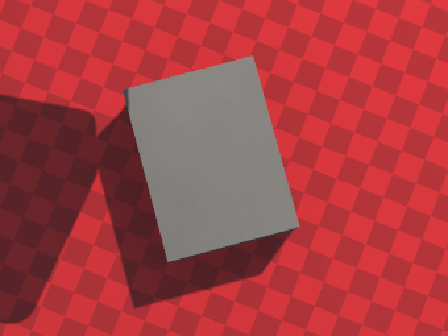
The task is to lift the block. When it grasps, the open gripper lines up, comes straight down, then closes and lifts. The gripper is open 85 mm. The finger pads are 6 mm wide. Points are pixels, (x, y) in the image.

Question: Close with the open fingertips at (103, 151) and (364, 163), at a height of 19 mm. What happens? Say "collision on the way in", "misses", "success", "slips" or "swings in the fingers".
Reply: success
